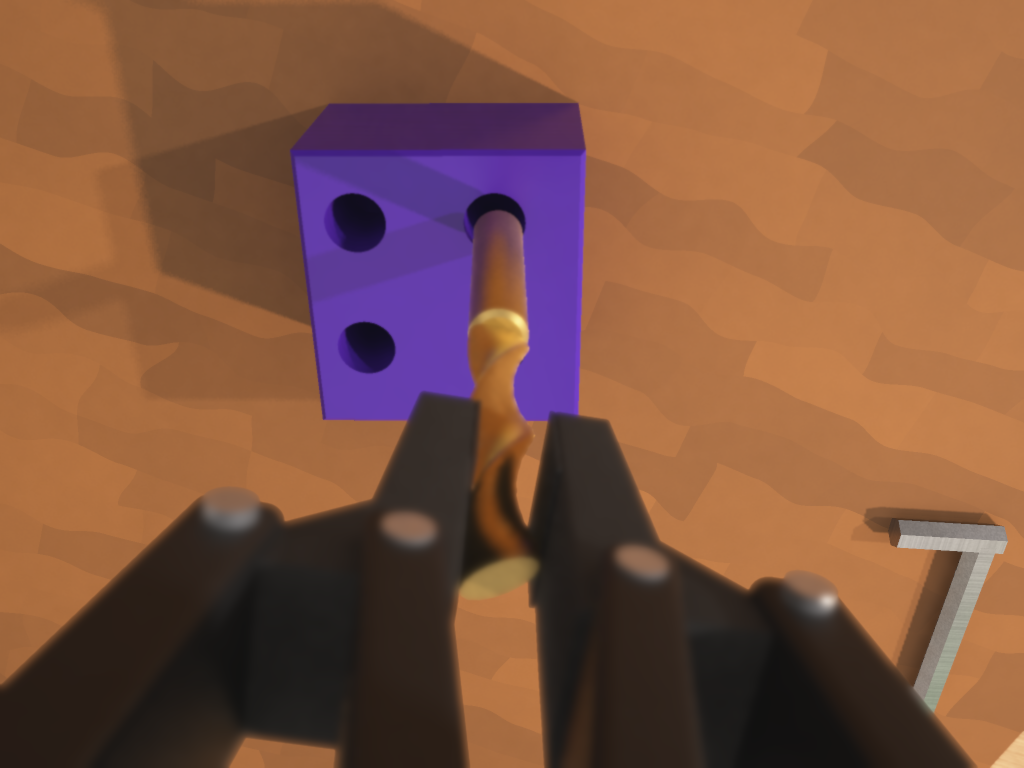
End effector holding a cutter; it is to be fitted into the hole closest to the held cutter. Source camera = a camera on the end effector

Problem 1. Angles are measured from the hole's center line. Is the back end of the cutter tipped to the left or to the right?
right

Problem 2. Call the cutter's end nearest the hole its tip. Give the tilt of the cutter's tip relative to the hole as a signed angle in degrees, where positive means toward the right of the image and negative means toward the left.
-2°

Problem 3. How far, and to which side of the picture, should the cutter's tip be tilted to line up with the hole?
2° to the right

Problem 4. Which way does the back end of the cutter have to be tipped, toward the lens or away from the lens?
Toward the lens

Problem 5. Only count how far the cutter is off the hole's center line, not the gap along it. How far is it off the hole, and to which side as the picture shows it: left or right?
0.9 mm to the right

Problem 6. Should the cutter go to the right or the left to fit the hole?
It should go to the left.
